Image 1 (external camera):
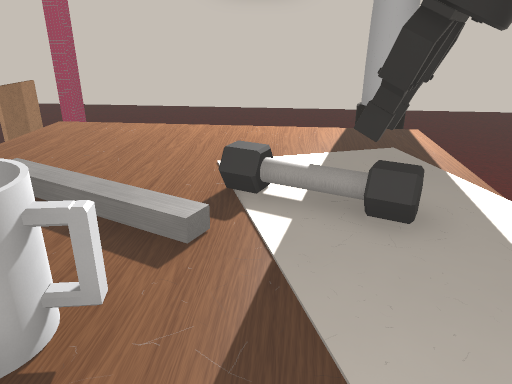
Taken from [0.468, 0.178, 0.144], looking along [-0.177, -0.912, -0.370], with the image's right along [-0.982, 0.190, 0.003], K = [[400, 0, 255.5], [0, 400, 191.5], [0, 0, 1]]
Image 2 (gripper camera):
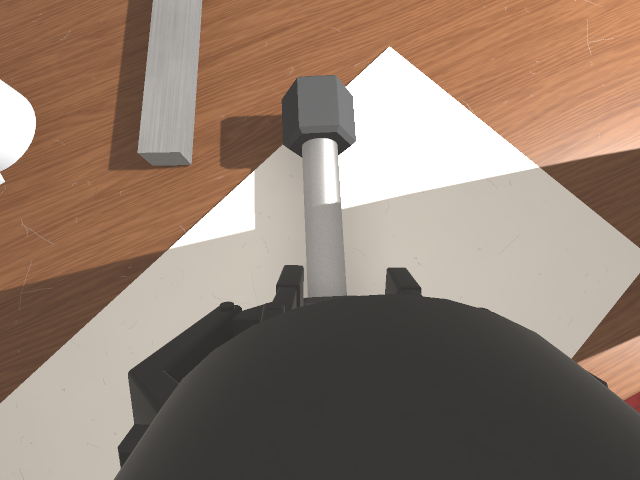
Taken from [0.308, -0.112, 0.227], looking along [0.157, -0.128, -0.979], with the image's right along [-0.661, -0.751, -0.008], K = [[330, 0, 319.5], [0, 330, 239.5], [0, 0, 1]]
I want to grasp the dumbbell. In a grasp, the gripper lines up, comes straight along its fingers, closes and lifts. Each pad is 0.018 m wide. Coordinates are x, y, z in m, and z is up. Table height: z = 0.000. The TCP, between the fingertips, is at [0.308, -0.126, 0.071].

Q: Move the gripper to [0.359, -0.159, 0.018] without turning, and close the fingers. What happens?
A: It's held firmly, and lifts cleanly.

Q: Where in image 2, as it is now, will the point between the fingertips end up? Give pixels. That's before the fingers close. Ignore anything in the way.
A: [323, 201]

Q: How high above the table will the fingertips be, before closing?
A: 0.018 m
